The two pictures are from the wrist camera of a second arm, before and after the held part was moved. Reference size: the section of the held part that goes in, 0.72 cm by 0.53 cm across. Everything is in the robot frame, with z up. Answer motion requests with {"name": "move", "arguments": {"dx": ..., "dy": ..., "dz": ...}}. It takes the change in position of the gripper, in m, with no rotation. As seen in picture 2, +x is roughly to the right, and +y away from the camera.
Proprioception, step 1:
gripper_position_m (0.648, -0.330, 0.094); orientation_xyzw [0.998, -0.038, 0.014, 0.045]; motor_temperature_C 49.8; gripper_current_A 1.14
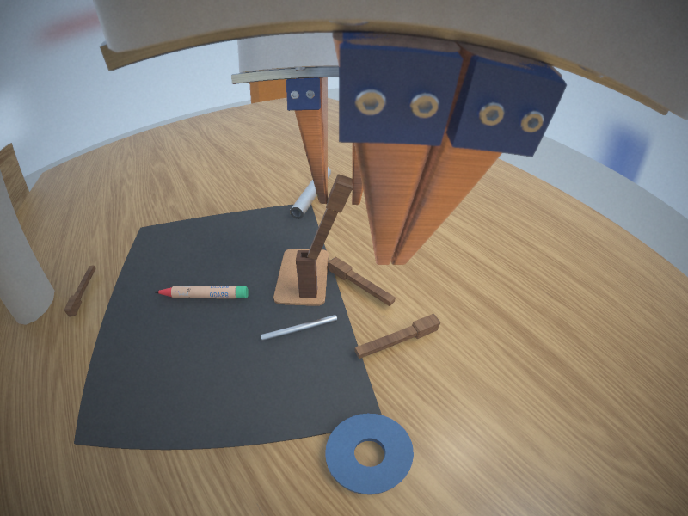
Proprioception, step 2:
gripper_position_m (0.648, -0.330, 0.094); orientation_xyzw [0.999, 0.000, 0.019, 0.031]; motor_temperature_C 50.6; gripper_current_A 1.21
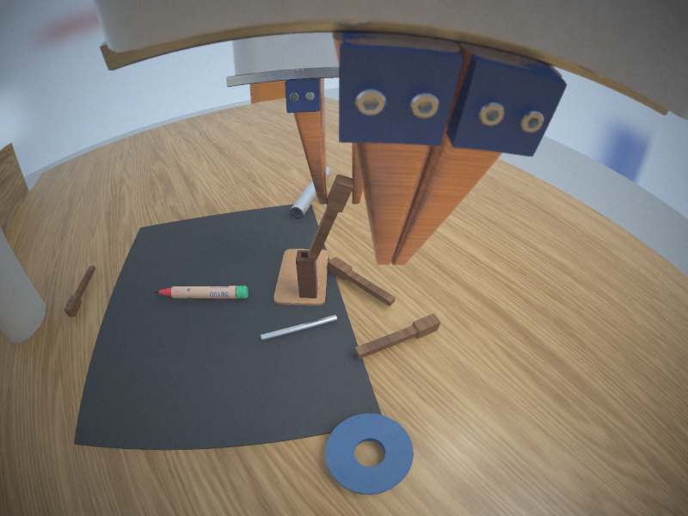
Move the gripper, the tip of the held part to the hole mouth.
{"name": "move", "arguments": {"dx": -0.005, "dy": 0.003, "dz": -0.002}}

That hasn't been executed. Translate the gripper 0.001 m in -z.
{"name": "move", "arguments": {"dx": 0.000, "dy": 0.000, "dz": -0.001}}
